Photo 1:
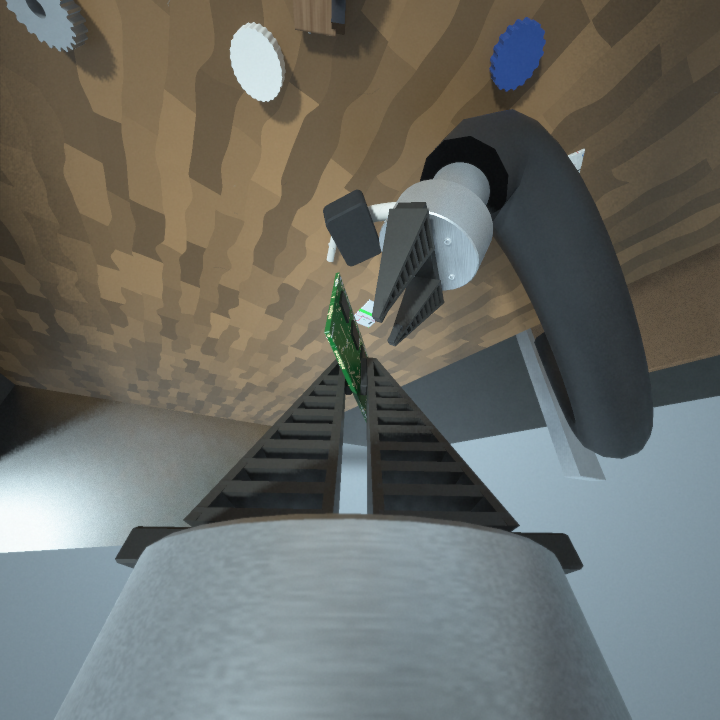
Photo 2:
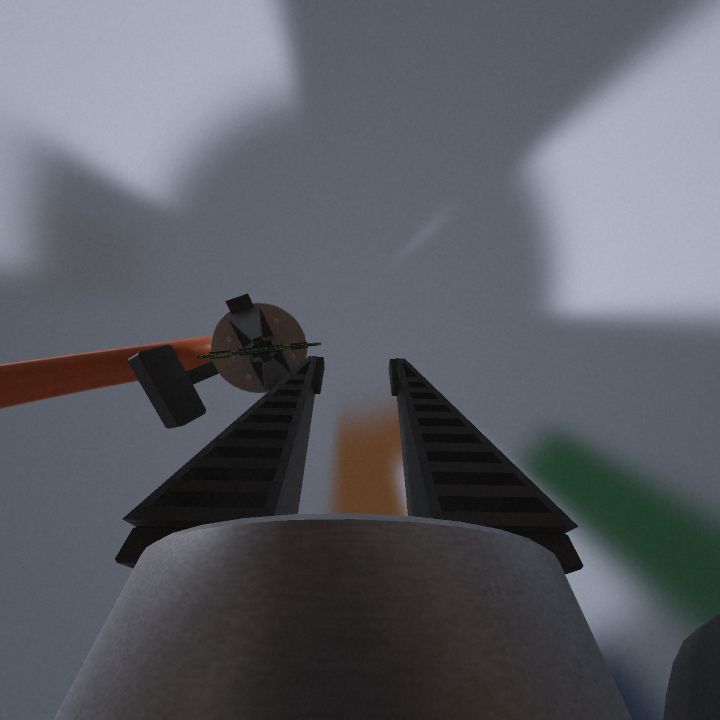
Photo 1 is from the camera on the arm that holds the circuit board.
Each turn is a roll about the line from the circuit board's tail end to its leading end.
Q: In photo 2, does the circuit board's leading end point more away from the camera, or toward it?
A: Toward
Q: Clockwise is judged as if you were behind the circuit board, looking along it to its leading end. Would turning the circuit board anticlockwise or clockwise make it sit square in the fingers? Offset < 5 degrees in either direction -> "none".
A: Clockwise
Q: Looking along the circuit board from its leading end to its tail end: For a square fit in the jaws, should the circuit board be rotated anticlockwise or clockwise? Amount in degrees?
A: Anticlockwise, 17 degrees
